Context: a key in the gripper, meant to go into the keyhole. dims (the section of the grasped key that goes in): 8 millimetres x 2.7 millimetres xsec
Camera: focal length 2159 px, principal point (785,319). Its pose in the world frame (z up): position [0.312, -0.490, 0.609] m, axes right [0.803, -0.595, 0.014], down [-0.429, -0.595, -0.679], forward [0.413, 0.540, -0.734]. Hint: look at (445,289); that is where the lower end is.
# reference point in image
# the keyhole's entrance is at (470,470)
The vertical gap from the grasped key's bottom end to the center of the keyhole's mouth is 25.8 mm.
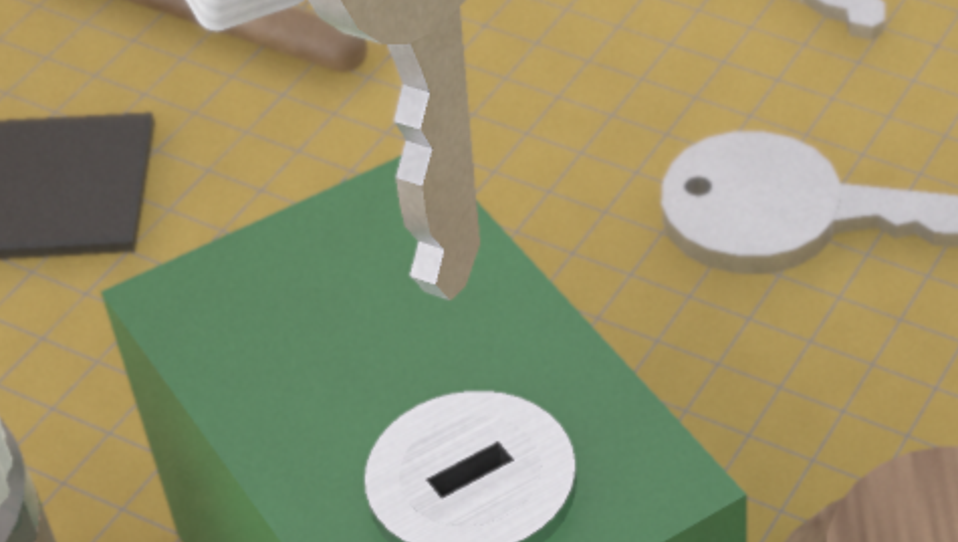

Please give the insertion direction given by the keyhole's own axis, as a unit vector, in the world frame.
[0.00, 0.00, -1.00]

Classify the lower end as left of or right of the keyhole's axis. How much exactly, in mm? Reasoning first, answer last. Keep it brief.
Lower end at (445,289), keyhole at (470,470)
Gap along the axis ≈ 25.8 mm
Pushed straight in, it lands at (471,469)
Its miss has a component of 1.5 px right
Scale that way ≈ 10.22 px/mm
Offset = 1.5 / 10.22 = 0.1 mm
=> Right, 0.1 mm

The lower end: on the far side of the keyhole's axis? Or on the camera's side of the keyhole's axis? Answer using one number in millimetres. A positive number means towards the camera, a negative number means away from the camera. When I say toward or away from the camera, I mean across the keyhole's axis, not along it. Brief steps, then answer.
Lower end at (445,289), keyhole at (470,470)
Gap along the axis ≈ 25.8 mm
Pushed straight in, it lands at (471,469)
Its miss has a component of 0.6 px away from the camera
Scale that way ≈ 7.81 px/mm
Offset = 0.6 / 7.81 = 0.1 mm
=> -0.1

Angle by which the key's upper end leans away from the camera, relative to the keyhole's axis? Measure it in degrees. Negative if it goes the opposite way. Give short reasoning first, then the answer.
Lower end at (445,289)
20 mm back along its center line: (426,98)
If it were straight, that would be at (421,124)
The difference has a component of 27.6 px away from the camera
At about 7.88 px/mm, that's 27.6 / 7.88 = 3.5 mm
Its upper end leans asin(3.5 / 20) = 10° that way, so its lower end points towards the camera
=> 10

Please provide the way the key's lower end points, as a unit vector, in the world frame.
[-0.11, -0.14, -0.98]

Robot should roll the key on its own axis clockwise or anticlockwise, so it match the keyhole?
clockwise

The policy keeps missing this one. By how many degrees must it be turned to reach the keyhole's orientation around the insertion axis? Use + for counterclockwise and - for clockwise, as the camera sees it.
-26°

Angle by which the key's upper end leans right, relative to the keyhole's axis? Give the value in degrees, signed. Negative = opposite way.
2

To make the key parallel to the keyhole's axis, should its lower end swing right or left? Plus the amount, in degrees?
Right, 2°
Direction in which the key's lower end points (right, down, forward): [-0.02, 0.80, 0.60]
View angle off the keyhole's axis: 39°
